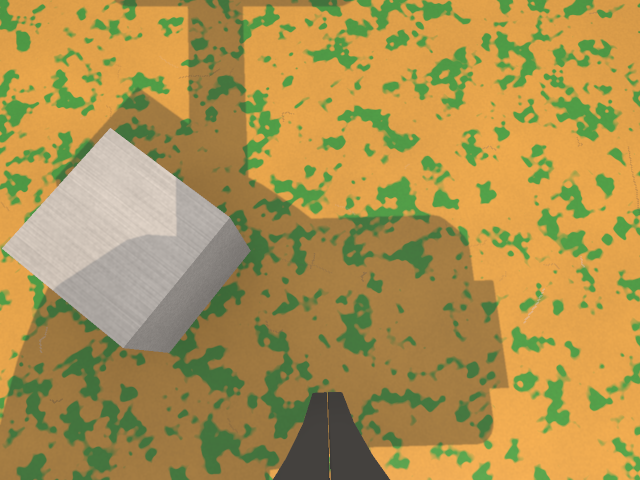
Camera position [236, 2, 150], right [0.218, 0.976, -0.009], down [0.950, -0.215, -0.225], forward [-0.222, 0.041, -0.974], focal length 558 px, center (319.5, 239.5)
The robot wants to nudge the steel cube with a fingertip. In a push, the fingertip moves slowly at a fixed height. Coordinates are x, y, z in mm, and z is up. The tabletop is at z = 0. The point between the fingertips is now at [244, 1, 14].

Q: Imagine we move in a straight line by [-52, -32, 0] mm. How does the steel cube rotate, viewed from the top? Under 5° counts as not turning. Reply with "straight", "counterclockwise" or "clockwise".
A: counterclockwise
